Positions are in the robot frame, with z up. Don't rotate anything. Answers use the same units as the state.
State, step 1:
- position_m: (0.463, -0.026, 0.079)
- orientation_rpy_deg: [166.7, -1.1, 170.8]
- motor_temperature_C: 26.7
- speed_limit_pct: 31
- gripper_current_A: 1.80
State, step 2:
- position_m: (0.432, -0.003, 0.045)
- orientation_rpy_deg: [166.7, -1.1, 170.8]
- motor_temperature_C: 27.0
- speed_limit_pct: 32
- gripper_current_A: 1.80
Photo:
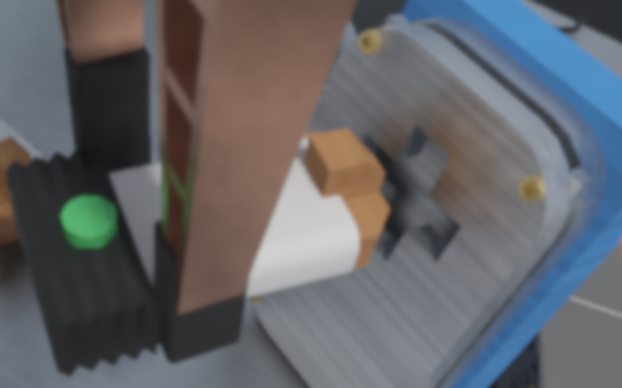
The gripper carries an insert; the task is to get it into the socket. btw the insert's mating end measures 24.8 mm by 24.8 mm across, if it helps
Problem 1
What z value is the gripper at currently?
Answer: 0.045
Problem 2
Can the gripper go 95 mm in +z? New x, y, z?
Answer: (0.432, -0.003, 0.140)
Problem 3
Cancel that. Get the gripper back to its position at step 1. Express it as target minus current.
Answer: (0.031, -0.023, 0.034)
